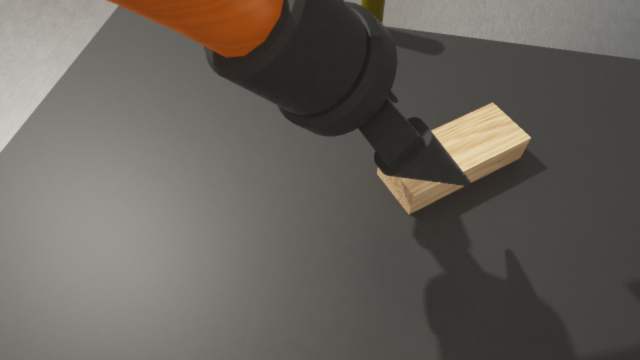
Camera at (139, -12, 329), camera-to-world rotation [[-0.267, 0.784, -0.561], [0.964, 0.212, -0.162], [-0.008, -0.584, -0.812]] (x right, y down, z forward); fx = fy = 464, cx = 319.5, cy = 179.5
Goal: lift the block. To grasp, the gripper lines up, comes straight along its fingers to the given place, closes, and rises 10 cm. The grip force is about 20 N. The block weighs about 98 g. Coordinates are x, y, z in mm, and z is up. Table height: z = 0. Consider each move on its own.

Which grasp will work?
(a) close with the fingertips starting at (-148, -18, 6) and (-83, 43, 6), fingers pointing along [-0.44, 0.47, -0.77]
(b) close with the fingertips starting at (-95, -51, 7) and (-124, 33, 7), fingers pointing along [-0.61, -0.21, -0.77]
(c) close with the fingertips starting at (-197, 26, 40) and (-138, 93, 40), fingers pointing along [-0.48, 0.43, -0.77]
(a)

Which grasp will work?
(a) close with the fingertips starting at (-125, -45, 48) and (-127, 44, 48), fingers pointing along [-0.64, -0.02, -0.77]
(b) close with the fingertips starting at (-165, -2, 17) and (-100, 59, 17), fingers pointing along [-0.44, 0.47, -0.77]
(b)

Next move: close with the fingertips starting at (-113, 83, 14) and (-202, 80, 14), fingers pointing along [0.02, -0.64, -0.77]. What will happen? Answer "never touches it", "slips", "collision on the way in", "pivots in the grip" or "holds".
slips

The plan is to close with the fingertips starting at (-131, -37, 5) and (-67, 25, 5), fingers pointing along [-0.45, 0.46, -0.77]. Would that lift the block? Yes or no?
Yes

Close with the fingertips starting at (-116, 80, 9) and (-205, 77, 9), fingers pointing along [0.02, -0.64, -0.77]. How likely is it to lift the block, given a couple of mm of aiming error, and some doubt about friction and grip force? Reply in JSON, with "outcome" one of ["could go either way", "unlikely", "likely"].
{"outcome": "unlikely"}

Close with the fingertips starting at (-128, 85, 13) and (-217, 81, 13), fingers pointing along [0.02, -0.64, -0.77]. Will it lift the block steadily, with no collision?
No.

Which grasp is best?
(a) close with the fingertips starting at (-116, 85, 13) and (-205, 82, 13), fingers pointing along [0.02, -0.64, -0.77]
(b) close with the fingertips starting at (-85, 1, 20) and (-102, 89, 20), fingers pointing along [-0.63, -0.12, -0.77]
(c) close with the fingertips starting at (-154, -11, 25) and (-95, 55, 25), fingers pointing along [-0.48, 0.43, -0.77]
(c)
